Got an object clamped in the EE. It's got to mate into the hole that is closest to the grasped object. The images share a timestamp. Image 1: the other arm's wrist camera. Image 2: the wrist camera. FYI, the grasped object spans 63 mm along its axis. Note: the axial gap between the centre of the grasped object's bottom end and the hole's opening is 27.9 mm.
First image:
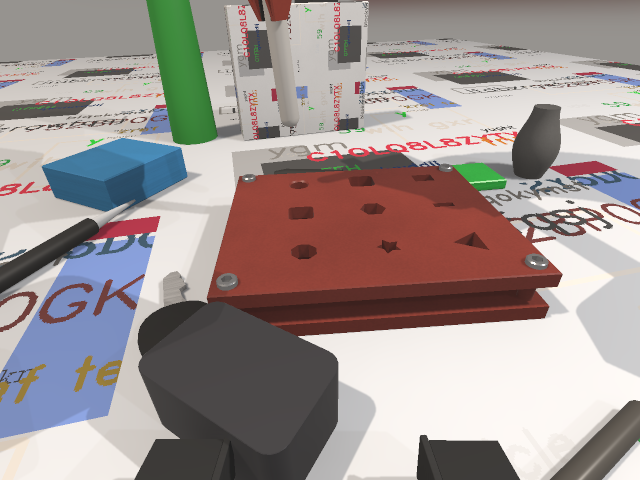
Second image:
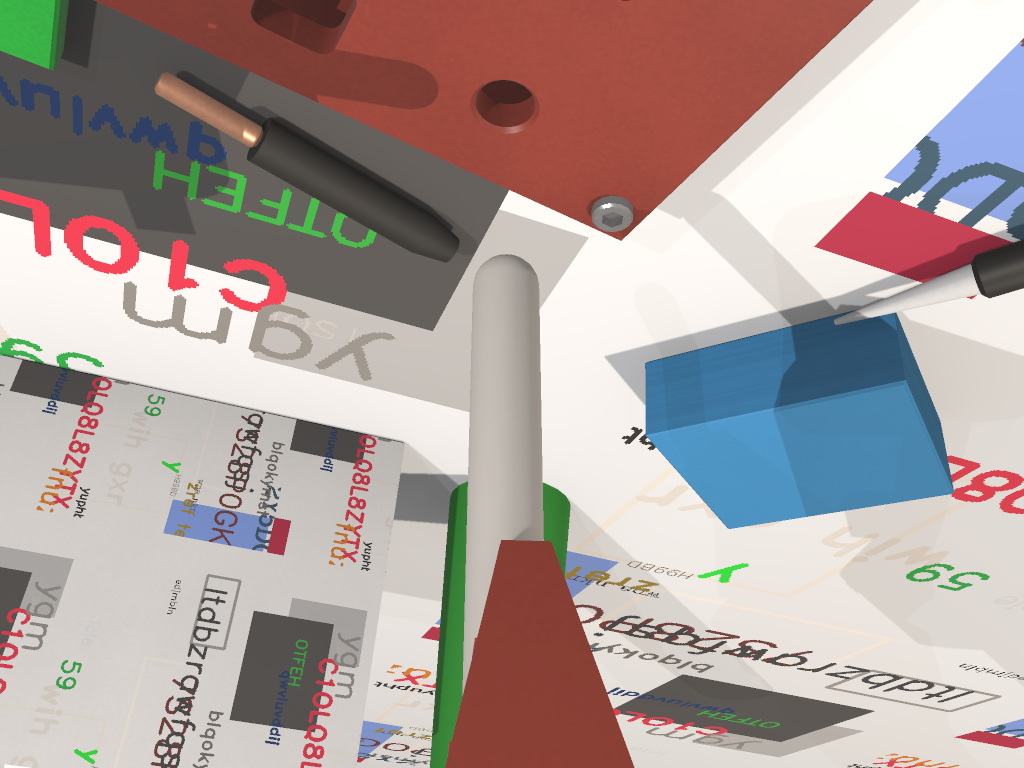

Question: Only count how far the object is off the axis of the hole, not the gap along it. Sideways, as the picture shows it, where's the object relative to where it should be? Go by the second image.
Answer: Too far right

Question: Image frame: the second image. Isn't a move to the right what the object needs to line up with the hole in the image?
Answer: No

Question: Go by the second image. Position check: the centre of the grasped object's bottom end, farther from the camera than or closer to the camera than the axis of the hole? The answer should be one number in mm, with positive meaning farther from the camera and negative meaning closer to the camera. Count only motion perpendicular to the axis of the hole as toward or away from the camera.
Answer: -0.2

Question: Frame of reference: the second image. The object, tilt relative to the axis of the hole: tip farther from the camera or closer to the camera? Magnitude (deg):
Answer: closer, 1°
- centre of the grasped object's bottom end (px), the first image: (291, 126)
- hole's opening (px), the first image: (299, 184)
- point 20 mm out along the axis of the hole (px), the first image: (296, 143)
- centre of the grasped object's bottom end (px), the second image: (506, 261)
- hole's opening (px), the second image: (504, 107)
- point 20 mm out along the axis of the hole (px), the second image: (493, 213)
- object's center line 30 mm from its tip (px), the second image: (505, 480)
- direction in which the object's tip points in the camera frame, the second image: [0.00, -0.86, 0.51]
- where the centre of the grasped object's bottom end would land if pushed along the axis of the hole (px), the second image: (521, 108)
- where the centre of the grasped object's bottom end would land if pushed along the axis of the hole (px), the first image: (294, 185)
